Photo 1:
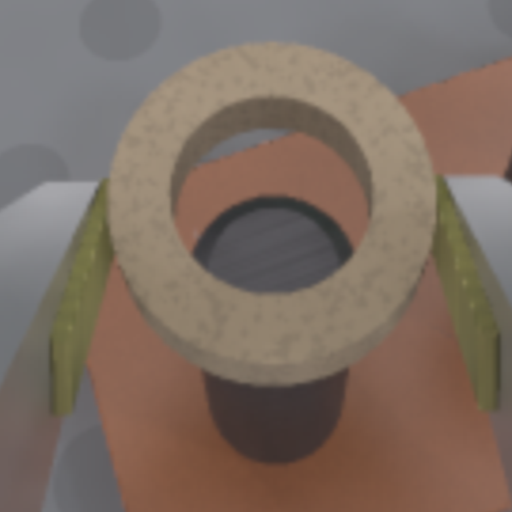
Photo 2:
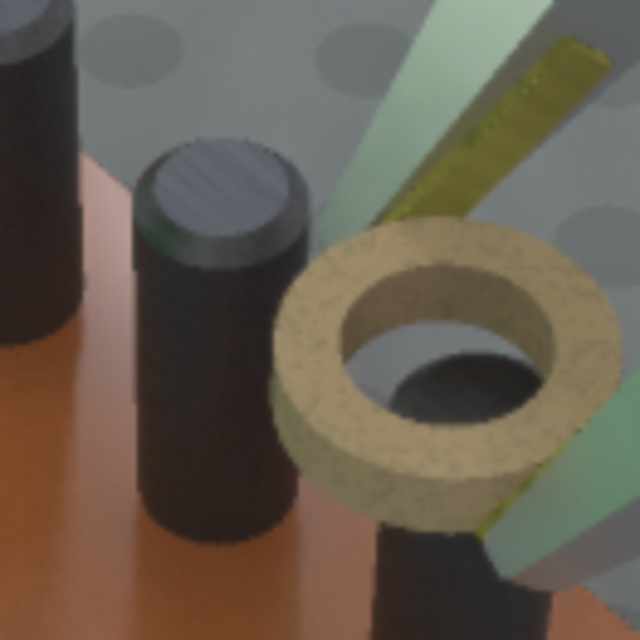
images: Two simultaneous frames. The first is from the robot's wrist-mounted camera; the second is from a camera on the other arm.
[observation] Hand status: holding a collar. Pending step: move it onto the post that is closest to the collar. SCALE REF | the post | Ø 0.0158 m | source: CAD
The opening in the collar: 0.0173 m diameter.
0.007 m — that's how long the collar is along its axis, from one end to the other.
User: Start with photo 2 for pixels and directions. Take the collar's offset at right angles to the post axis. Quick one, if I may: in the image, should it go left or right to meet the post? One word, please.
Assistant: right
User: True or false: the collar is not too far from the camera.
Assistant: True
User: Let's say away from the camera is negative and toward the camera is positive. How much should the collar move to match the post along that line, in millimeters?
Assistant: -2 mm
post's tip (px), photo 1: (273, 273)
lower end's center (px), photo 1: (271, 219)
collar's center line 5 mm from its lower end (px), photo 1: (271, 199)
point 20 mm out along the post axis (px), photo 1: (272, 188)
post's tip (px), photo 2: (482, 408)
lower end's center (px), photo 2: (441, 400)
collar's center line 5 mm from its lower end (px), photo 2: (445, 360)
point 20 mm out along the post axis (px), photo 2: (500, 241)
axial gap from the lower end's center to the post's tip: 0.003 m
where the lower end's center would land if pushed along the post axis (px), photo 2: (440, 421)
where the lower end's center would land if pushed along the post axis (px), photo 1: (272, 230)
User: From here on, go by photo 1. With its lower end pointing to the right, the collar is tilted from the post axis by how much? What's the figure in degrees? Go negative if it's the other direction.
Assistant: 0
